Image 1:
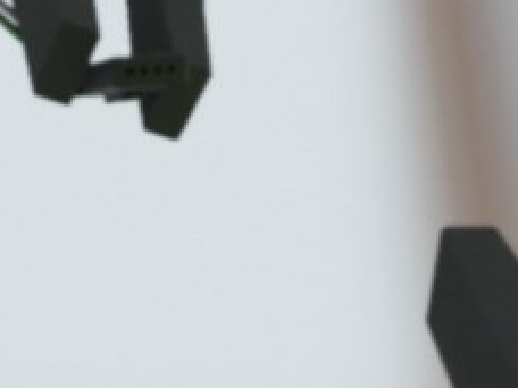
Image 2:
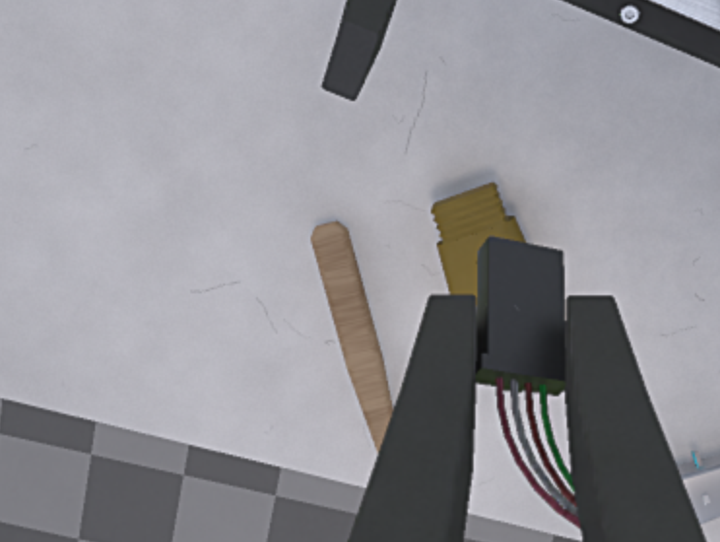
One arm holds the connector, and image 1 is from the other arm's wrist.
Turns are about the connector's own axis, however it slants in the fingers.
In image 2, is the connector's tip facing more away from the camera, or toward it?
Away

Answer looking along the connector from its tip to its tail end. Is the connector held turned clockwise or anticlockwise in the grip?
Anticlockwise

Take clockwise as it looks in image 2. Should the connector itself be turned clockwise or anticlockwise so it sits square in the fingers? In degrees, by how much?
Anticlockwise, 21.0°
